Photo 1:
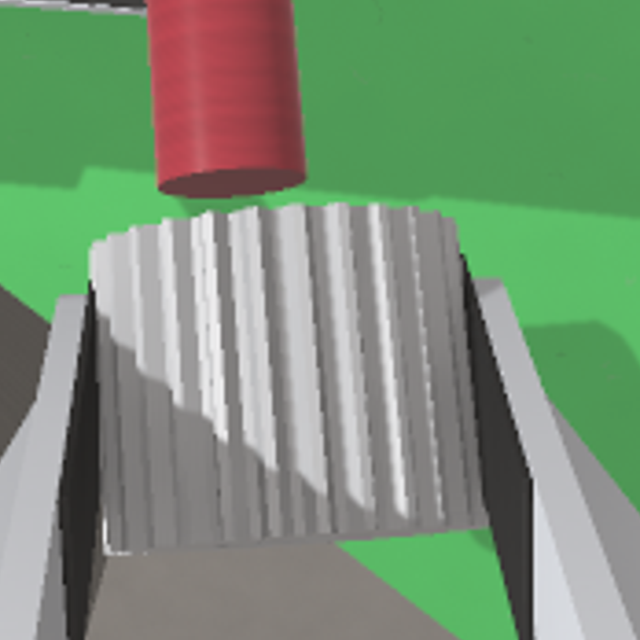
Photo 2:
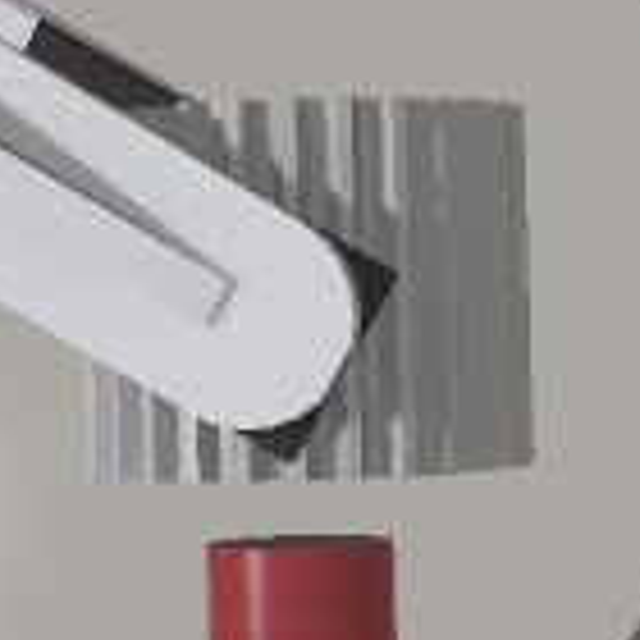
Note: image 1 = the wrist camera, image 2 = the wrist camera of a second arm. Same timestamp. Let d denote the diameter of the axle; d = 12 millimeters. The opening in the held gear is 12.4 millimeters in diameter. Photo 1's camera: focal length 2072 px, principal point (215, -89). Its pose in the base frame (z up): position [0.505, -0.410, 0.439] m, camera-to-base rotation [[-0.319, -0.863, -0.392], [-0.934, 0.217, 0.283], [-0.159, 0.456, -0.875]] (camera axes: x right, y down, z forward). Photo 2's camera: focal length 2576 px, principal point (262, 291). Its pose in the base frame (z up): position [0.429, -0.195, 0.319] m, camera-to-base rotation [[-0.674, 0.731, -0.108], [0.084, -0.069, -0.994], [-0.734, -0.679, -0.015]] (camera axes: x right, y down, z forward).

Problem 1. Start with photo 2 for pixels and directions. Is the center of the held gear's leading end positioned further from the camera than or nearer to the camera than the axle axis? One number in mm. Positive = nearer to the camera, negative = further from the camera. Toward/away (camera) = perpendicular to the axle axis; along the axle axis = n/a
-3
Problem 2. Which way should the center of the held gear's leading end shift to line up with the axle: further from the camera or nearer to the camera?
nearer
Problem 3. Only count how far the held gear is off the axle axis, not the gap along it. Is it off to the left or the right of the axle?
right
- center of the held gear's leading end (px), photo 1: (273, 238)
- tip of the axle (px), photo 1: (232, 183)
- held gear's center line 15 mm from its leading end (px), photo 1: (288, 433)
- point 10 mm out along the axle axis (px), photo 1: (241, 309)
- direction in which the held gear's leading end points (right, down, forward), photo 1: [-0.07, -0.95, 0.32]
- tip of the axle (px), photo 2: (299, 542)
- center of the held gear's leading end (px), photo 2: (310, 468)
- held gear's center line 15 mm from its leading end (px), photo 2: (303, 237)
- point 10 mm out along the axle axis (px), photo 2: (295, 386)
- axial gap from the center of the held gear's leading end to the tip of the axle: 5 mm
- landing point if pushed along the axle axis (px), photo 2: (312, 538)
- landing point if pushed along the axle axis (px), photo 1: (268, 181)
